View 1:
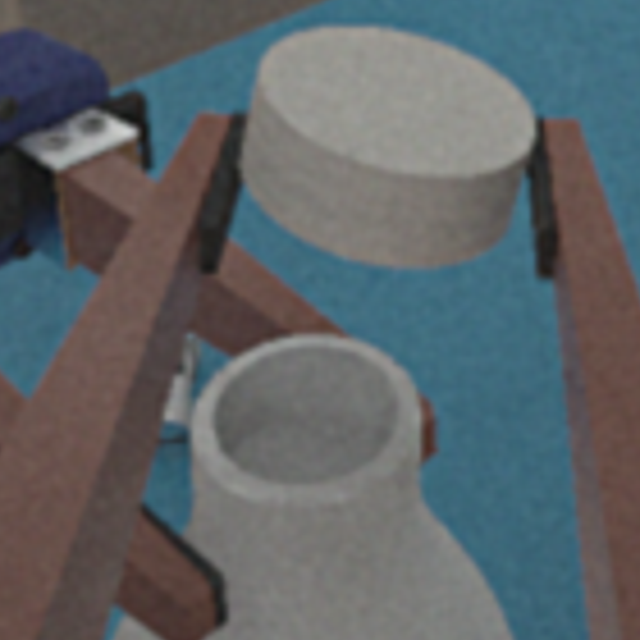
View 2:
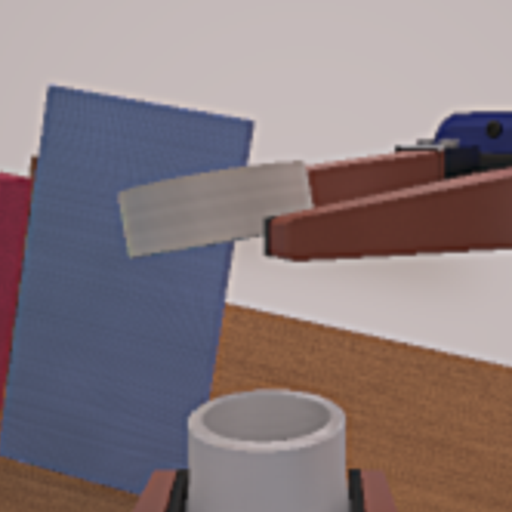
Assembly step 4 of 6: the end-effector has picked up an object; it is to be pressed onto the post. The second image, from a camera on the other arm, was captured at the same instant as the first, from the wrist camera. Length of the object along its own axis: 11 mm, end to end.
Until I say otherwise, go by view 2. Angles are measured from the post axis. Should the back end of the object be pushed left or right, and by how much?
Right, 8.8°
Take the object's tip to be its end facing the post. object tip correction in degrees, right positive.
-8.8
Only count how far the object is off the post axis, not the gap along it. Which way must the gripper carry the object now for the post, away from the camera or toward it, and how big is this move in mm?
Toward the camera, 5.1 mm.
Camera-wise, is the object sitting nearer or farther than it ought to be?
farther
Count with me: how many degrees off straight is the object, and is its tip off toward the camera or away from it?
8.8 degrees, toward the camera.
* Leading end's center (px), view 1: (377, 179)
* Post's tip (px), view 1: (307, 410)
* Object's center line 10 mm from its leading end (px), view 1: (396, 103)
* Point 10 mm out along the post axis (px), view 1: (306, 339)
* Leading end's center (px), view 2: (223, 241)
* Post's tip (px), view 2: (266, 415)
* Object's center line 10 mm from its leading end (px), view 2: (213, 185)
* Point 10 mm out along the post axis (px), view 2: (265, 361)
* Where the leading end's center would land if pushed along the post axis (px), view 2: (228, 407)
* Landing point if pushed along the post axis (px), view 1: (375, 398)
